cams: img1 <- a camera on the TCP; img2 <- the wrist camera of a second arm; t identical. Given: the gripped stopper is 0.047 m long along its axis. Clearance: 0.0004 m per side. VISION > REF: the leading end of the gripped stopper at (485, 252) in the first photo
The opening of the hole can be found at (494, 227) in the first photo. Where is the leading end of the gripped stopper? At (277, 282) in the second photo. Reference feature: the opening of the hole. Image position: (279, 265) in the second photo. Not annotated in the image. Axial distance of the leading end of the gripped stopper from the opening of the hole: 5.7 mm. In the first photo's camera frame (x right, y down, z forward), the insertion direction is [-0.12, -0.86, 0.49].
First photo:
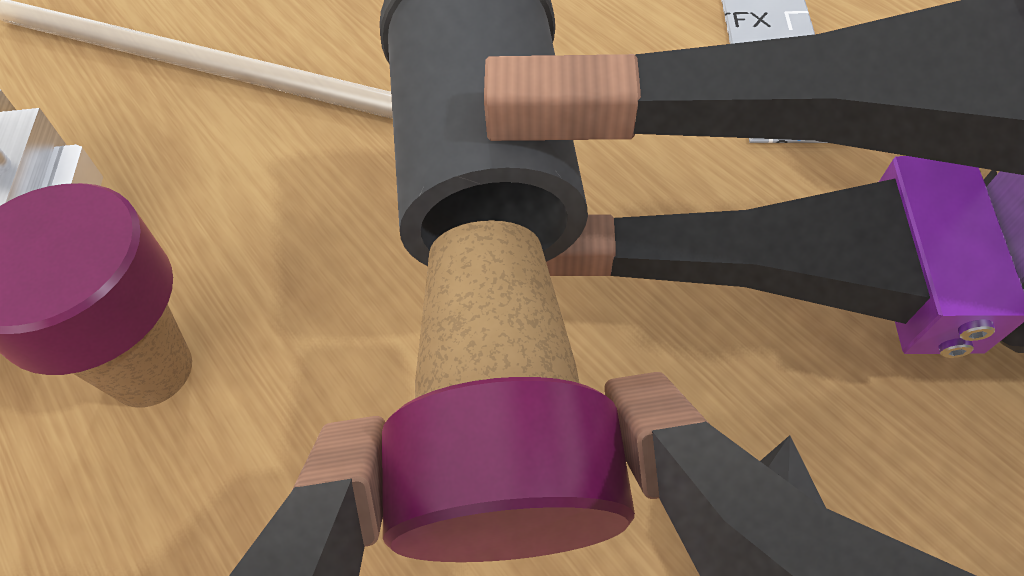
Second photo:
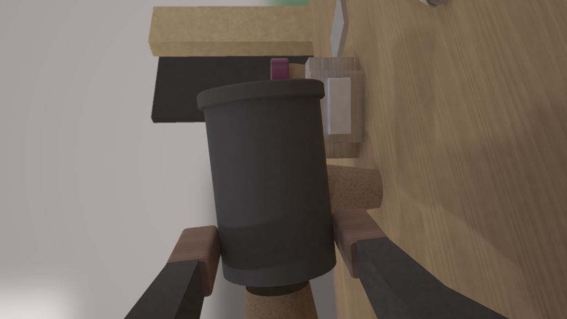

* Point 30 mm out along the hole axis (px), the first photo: (516, 387)
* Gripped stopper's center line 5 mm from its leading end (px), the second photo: (279, 299)
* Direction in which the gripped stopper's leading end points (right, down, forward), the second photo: [-0.10, -0.99, -0.09]
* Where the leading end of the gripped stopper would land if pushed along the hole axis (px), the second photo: (275, 264)
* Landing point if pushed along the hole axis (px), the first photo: (482, 225)
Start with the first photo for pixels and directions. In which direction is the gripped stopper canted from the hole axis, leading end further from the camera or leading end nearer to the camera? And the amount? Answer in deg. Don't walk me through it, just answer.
0°
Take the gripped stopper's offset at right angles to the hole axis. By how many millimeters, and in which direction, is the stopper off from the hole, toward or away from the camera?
1.3 mm toward the camera
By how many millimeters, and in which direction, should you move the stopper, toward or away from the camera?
1.3 mm away from the camera
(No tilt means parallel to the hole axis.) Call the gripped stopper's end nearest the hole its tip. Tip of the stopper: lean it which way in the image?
Left
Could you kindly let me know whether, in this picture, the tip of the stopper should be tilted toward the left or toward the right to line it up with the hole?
The tip should be tilted toward the left.
